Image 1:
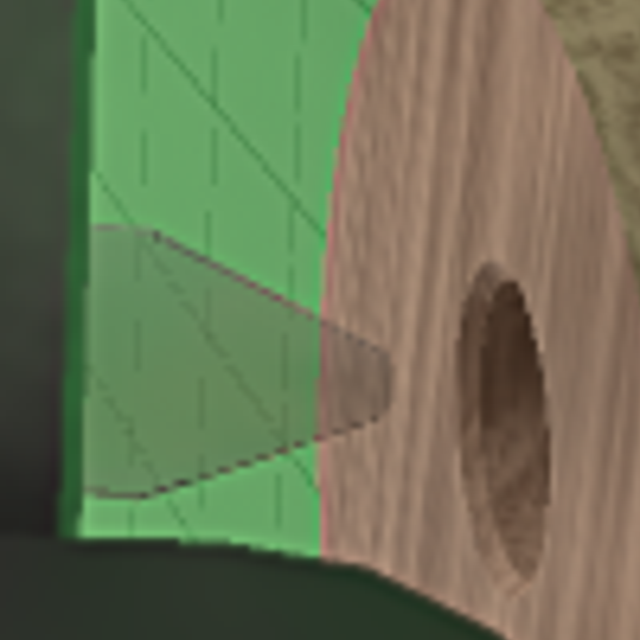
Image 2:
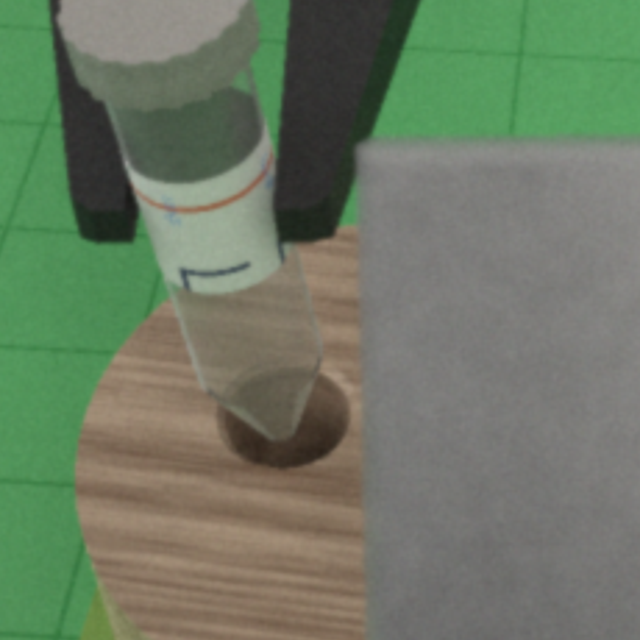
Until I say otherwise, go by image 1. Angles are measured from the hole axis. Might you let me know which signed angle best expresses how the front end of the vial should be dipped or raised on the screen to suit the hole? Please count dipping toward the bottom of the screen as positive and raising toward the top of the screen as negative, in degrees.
-3.9°

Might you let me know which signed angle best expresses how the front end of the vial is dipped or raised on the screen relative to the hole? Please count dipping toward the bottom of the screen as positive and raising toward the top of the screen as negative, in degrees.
+3.9°

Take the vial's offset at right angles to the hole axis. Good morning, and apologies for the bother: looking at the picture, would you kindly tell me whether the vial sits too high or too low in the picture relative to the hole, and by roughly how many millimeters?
Too high, by 2 mm

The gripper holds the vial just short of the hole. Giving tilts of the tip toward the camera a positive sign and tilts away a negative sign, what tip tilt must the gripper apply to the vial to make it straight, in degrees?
+4.3°

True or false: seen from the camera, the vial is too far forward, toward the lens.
False
